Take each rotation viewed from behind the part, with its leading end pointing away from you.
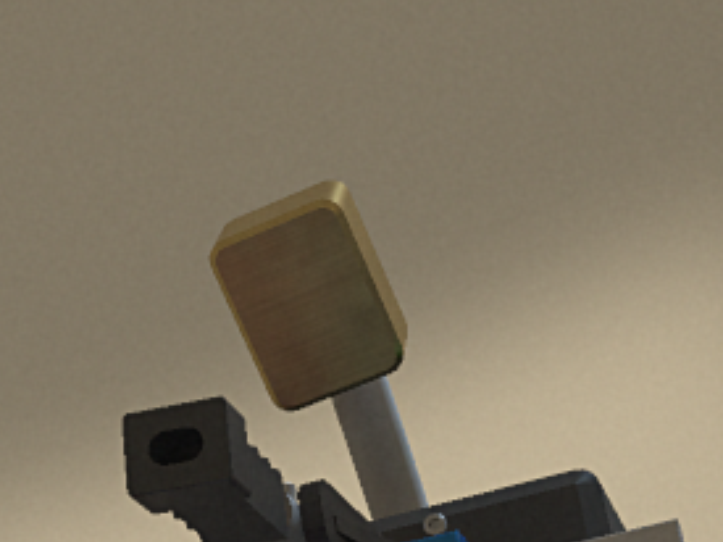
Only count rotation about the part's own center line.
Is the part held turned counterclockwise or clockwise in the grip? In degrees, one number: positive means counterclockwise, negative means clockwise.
5

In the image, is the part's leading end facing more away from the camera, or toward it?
toward
